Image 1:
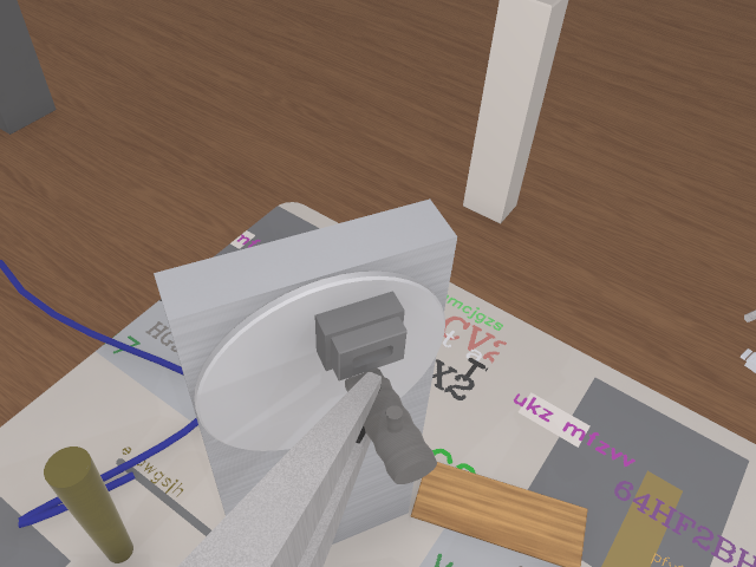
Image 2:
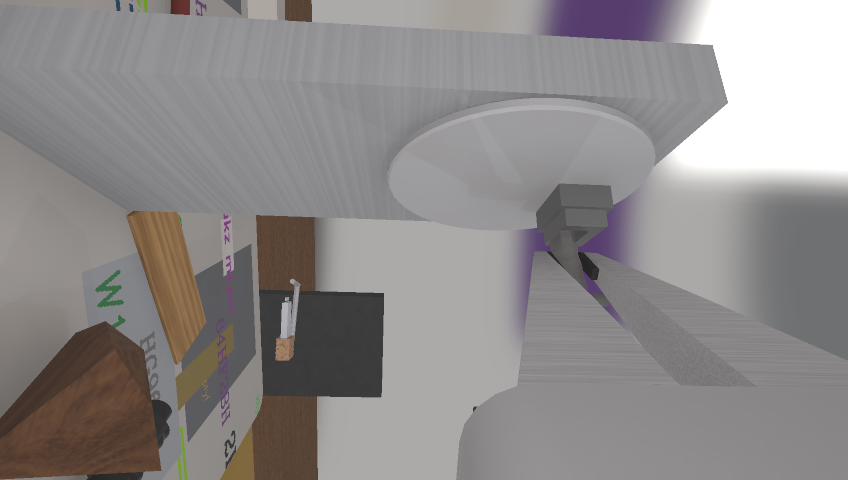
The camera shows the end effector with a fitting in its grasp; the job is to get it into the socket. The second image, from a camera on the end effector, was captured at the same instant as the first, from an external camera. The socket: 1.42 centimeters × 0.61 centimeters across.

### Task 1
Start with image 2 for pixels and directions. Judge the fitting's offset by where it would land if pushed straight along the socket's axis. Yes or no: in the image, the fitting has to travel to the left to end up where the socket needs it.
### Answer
No
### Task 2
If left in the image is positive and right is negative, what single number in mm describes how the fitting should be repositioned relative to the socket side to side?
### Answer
-6 mm
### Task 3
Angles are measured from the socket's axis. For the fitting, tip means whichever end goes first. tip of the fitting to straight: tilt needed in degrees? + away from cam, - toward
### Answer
+3°
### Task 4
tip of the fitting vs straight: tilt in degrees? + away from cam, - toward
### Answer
-3°
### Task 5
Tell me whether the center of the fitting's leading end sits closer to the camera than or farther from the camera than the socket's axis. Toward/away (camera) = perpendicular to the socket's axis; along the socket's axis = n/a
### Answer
closer
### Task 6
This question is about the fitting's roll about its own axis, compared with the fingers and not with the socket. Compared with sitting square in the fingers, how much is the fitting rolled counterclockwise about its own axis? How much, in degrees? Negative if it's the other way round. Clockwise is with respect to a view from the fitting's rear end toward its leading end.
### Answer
0
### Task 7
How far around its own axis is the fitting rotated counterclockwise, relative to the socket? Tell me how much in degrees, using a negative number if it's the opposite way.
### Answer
1
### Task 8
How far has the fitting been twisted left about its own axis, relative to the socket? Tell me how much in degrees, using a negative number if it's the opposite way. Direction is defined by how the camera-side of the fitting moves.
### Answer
1
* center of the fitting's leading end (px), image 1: (362, 377)
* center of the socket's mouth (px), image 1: (372, 356)
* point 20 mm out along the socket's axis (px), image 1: (399, 406)
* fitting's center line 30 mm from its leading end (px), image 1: (401, 446)
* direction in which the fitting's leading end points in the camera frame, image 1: [-0.41, -0.59, 0.70]
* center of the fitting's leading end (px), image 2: (558, 235)
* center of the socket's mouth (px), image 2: (574, 236)
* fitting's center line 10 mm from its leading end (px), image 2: (565, 261)
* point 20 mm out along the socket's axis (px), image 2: (579, 287)
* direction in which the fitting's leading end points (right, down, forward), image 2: [-0.12, -0.94, 0.32]
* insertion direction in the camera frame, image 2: [0.02, -0.94, 0.33]
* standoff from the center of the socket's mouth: 0.001 m
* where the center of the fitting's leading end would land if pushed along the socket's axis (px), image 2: (558, 232)
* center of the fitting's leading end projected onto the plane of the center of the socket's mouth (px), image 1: (360, 374)
